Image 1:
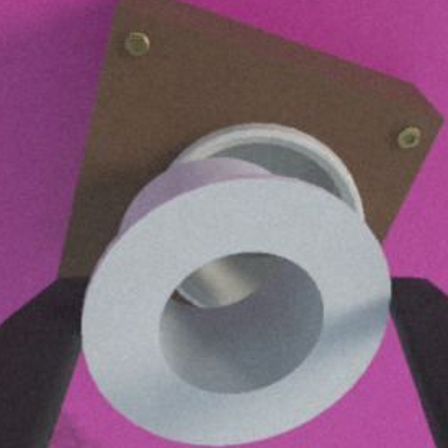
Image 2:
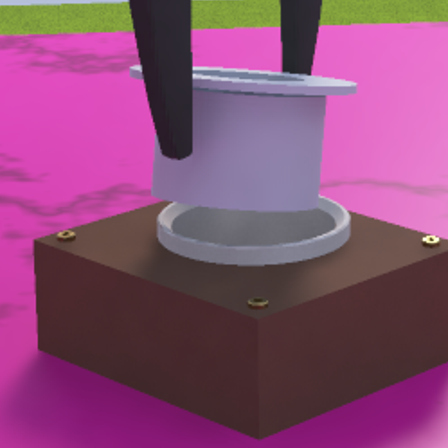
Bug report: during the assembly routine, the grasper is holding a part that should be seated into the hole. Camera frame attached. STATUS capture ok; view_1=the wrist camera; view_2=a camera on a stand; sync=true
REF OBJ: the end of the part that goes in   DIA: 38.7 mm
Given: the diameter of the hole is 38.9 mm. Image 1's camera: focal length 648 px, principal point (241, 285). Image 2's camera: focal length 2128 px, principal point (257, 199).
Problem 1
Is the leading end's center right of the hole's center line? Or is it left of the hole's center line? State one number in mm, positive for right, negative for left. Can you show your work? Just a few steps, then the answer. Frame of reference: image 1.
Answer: Leading end at (213, 249), hole at (257, 234)
Gap along the axis ≈ 6.7 mm
Pushed straight in, it lands at (214, 234)
Its miss has a component of 42.7 px left
Scale that way ≈ 4.71 px/mm
Offset = 42.7 / 4.71 = 9.1 mm
Final answer: -9.1
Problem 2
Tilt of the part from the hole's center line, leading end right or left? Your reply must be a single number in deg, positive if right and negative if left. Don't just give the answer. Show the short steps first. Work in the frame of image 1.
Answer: Leading end at (213, 249)
20 mm back along its center line: (232, 300)
If it were straight, that would be at (208, 302)
The difference has a component of 23.7 px right
At about 5.64 px/mm, that's 23.7 / 5.64 = 4.2 mm
Its rear end leans asin(4.2 / 20) = 12° that way, so its leading end points left
Final answer: -12
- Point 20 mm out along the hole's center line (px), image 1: (259, 283)
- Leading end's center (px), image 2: (234, 199)
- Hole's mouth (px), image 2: (253, 216)
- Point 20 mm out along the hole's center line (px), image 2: (252, 134)
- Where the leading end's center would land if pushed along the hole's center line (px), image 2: (235, 227)
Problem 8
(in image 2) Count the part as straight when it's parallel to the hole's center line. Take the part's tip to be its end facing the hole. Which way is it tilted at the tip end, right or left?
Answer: left
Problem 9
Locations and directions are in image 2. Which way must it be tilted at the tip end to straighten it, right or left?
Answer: right
